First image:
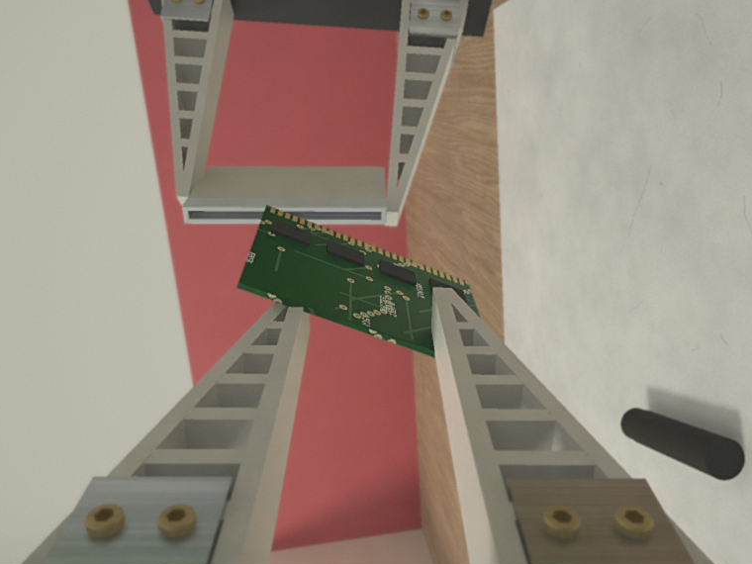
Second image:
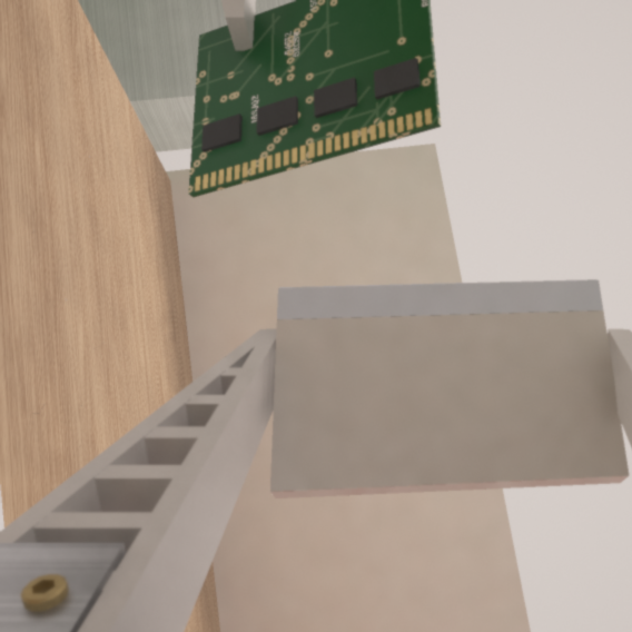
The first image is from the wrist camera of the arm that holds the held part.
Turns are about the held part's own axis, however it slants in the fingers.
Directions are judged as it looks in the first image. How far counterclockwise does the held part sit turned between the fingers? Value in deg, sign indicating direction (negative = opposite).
-23

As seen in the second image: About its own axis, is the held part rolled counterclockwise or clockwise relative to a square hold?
Counterclockwise

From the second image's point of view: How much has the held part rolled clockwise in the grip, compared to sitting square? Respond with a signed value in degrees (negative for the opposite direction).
-23

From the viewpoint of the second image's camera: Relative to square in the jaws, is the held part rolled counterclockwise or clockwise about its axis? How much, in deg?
Counterclockwise, 23°

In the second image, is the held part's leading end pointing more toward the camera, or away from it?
Toward

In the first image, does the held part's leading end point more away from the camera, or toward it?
Away
